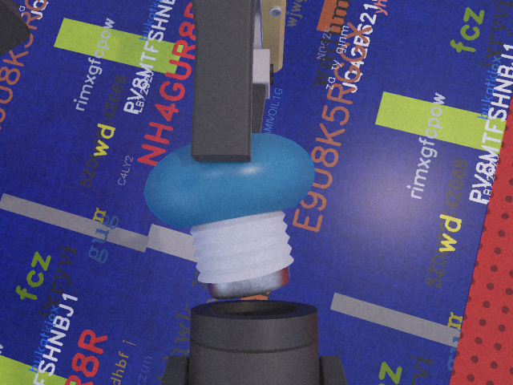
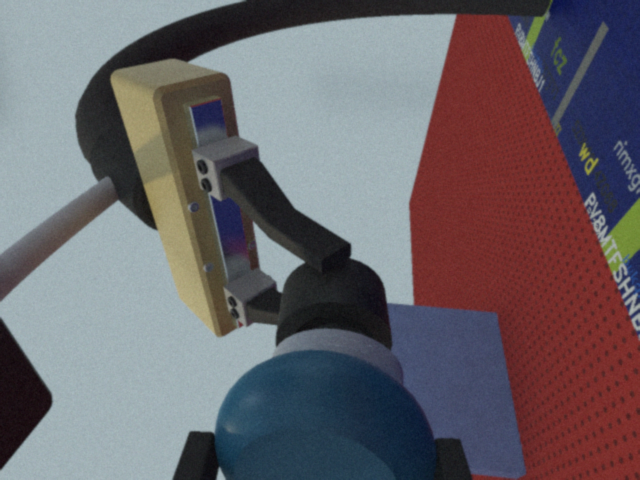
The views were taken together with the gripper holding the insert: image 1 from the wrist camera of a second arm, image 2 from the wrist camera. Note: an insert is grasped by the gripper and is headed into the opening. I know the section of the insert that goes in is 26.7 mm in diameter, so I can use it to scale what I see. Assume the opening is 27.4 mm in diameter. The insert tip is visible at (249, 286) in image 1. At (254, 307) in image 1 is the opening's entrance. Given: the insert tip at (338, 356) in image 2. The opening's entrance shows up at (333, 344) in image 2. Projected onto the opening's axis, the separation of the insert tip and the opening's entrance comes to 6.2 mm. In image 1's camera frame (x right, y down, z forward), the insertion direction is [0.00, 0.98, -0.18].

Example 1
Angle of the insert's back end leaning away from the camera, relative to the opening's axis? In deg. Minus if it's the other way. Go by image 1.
-7
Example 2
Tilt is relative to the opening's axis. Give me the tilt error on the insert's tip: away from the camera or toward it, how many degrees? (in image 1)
Away from the camera, 7°
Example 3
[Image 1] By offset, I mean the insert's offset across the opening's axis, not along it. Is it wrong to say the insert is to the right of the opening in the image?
Yes
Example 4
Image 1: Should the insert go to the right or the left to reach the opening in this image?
The right
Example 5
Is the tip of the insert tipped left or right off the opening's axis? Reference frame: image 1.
Right
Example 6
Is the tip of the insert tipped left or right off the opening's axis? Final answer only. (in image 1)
Right
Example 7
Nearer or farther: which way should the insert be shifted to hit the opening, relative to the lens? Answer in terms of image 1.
Nearer
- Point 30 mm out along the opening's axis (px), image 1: (254, 212)
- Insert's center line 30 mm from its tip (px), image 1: (233, 194)
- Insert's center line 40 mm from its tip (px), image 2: (318, 470)
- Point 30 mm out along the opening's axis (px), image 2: (333, 430)
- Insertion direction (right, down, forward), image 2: [0.03, -0.57, 0.82]
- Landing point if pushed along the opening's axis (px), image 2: (338, 341)
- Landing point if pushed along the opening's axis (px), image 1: (249, 307)
